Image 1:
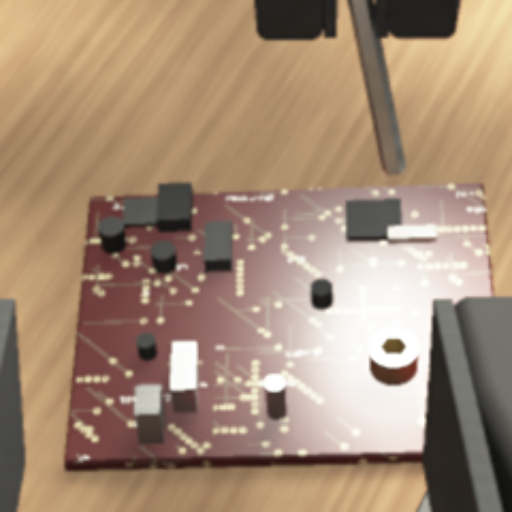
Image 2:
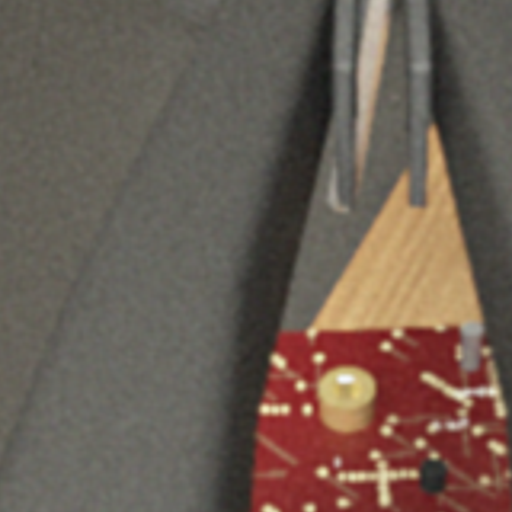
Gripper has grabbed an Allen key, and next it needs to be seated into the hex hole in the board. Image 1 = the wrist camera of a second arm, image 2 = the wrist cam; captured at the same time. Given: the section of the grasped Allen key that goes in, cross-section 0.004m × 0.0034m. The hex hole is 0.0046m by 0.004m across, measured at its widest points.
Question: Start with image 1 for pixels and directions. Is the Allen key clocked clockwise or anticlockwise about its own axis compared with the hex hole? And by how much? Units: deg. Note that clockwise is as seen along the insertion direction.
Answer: Hard to tell from this view: probably between 24° clockwise and 5° anticlockwise. I'd look again from closer, or from another side.
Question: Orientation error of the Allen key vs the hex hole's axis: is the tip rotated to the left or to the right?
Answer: Right
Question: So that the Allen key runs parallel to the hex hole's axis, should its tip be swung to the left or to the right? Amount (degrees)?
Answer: Left, 8°
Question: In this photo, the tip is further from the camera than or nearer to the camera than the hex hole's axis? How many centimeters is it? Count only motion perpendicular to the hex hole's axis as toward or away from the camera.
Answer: Further, 0.25 cm
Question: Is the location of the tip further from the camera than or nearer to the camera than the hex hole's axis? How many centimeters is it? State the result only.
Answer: Further, 0.25 cm
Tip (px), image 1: (394,168)
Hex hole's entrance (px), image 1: (393,346)
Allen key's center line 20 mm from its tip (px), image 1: (375,74)
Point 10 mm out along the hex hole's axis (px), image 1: (393,309)
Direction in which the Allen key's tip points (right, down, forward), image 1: [0.21, 0.63, 0.74]
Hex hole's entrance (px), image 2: (346,387)
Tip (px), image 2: (342,203)
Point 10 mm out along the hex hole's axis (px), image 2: (345,345)
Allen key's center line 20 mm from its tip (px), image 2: (361,91)
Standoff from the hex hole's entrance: 4.15 cm
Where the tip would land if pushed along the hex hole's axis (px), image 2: (346,399)
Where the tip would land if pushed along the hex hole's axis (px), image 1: (394,335)
